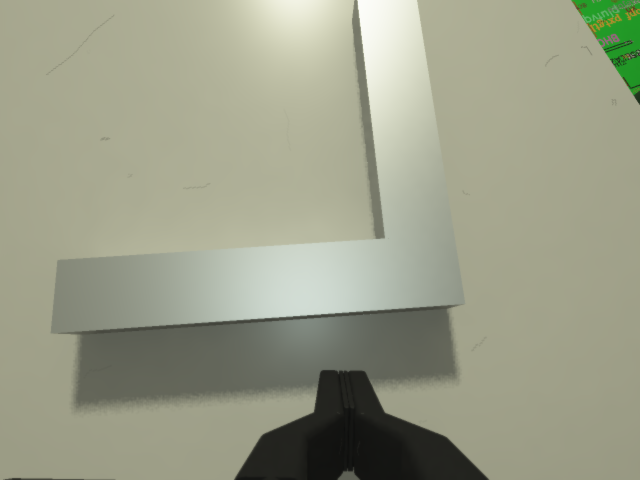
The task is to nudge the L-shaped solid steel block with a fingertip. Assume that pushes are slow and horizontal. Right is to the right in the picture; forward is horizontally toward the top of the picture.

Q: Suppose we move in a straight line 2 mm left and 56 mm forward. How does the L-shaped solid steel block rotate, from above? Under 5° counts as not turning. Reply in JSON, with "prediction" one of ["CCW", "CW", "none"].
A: {"prediction": "none"}

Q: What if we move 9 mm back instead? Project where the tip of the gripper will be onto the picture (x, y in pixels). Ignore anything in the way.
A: (342, 426)

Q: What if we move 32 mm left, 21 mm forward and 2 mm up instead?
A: (249, 332)

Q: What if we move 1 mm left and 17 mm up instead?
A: (343, 404)
